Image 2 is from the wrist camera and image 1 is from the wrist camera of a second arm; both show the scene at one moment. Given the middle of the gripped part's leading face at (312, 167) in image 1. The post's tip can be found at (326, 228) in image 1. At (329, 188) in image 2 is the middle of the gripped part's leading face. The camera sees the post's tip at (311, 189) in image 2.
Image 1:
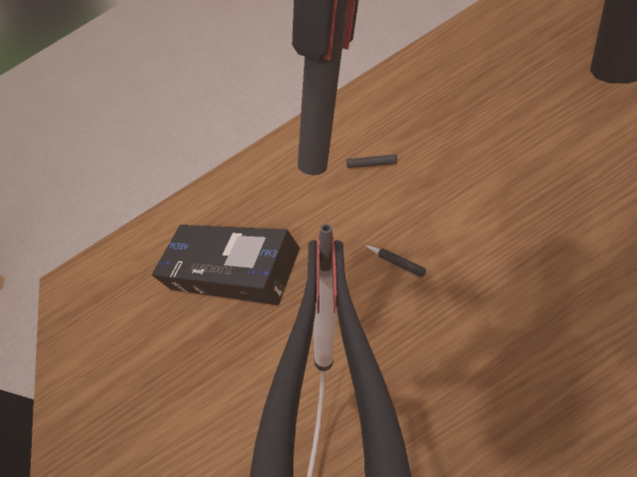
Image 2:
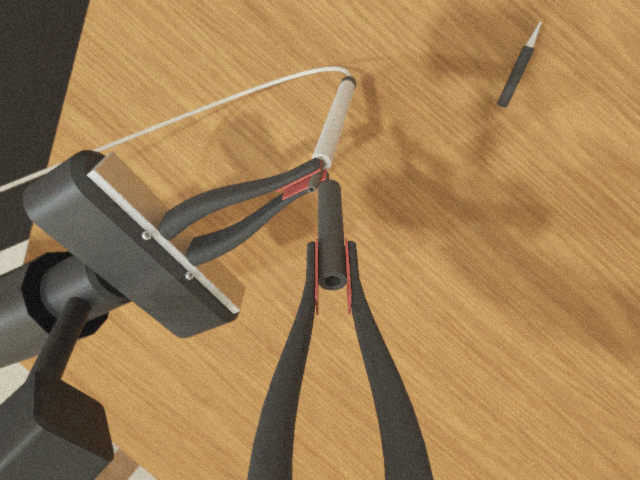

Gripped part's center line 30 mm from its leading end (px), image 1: (321, 73)
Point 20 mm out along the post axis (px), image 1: (326, 184)
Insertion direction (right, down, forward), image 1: [0.00, 0.60, 0.80]
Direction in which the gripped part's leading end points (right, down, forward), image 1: [-0.09, 0.72, 0.68]
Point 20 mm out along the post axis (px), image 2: (302, 216)
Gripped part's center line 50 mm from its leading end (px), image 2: (332, 277)
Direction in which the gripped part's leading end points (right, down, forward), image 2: [0.00, -0.69, 0.72]
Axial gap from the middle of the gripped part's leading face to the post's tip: 12.8 mm
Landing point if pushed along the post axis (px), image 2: (334, 171)
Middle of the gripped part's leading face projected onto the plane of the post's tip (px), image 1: (312, 194)
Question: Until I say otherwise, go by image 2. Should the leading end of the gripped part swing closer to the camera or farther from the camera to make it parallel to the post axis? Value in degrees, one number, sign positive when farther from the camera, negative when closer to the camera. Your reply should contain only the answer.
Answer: -3
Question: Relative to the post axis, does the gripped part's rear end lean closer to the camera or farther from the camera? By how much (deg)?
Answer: Closer, 3°
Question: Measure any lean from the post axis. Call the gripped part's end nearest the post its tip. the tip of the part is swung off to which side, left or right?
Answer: left
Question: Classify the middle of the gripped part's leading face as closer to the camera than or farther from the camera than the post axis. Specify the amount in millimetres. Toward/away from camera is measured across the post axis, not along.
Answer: Closer, 13.8 mm
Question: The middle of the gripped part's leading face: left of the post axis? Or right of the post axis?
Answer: Right
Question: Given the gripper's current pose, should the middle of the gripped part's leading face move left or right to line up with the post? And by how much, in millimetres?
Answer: Left, 7.5 mm
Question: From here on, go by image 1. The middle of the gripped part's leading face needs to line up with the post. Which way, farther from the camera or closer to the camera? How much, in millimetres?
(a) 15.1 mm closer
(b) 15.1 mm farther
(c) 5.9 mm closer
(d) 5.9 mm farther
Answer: a
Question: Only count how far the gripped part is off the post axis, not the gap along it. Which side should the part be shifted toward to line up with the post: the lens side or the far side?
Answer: the lens side
